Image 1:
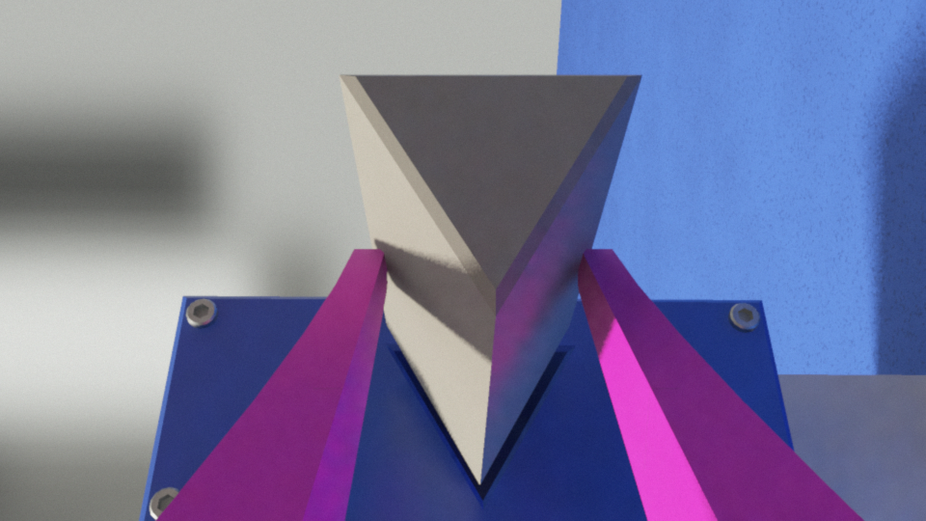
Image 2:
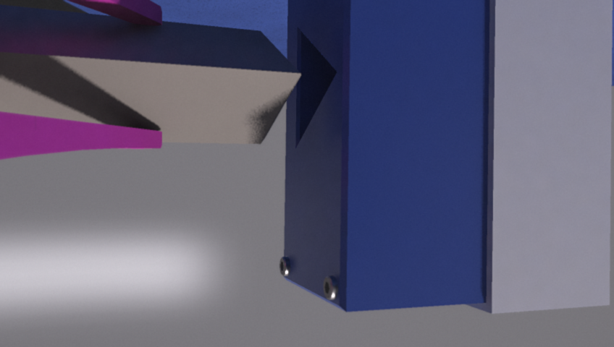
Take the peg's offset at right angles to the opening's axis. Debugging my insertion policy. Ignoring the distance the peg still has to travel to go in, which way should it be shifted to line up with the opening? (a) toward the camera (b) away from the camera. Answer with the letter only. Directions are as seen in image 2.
b

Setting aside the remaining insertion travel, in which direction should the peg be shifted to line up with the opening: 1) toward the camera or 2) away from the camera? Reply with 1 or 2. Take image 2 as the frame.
2

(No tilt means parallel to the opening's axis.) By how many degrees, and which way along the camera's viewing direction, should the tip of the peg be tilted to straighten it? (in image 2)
5° toward the camera

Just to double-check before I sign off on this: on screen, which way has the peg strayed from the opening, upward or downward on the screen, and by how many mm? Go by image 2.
Downward, 1 mm

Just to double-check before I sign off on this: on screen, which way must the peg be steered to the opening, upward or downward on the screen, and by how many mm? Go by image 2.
Upward, 1 mm

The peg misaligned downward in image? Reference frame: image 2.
Yes
